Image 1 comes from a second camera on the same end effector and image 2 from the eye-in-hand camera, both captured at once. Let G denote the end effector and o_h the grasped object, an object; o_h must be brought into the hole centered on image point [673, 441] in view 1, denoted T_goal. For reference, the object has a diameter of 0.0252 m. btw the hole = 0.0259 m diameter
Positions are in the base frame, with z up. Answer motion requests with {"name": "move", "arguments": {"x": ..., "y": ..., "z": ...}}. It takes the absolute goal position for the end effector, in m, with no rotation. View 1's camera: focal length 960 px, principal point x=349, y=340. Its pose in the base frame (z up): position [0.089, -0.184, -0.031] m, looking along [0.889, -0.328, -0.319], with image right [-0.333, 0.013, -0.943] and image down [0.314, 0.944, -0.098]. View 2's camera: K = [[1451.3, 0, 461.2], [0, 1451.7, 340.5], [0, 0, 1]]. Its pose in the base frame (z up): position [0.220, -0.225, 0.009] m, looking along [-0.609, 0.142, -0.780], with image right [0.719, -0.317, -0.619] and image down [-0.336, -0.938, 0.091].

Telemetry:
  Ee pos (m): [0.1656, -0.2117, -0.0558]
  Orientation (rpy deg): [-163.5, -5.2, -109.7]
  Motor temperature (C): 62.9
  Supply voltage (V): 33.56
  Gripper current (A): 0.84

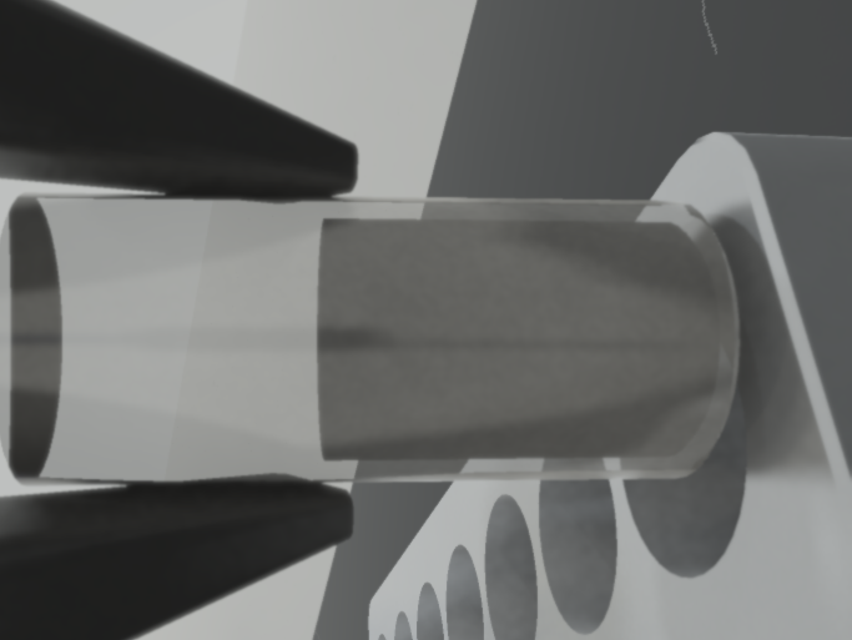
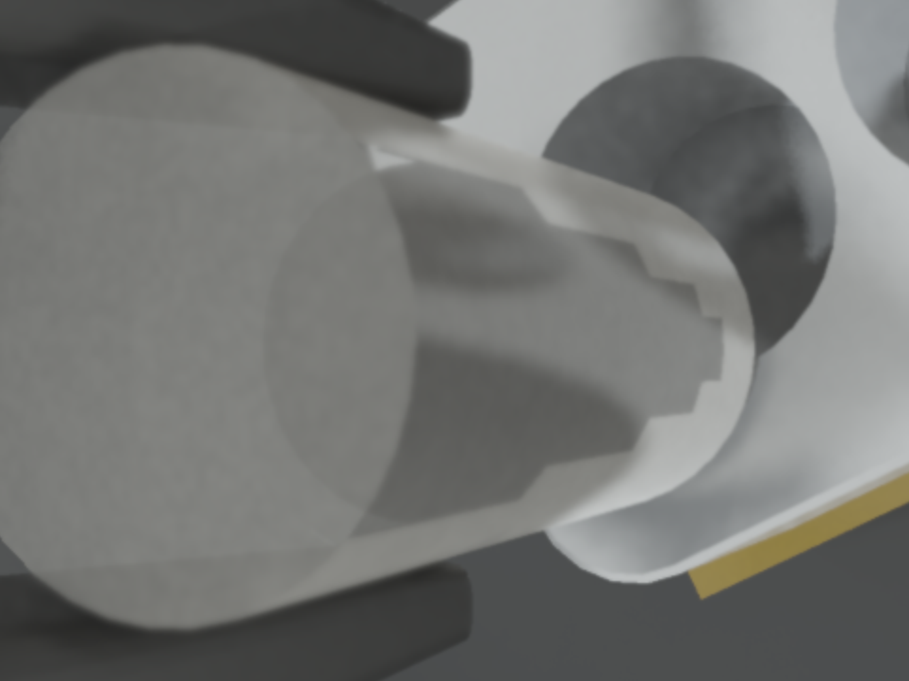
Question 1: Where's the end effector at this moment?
[0.1656, -0.2117, -0.0558]
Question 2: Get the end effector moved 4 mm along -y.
{"name": "move", "arguments": {"x": 0.1656, "y": -0.2157, "z": -0.0558}}
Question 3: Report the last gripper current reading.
0.84 A
